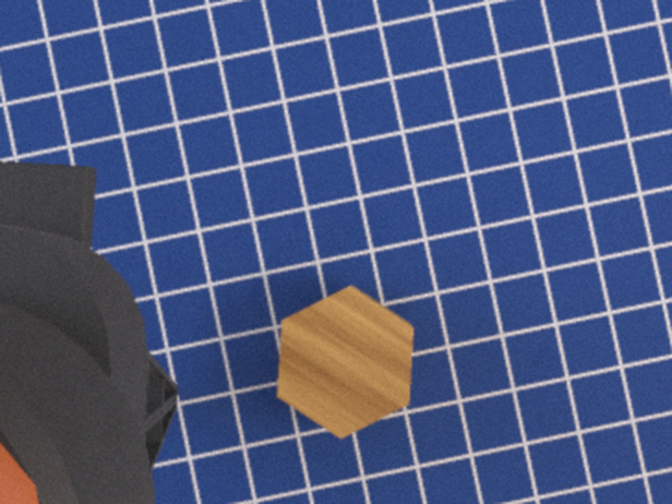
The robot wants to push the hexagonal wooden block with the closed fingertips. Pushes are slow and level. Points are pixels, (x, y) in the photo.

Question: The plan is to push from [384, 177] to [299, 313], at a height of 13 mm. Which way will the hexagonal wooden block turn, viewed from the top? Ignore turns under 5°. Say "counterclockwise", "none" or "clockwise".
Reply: counterclockwise
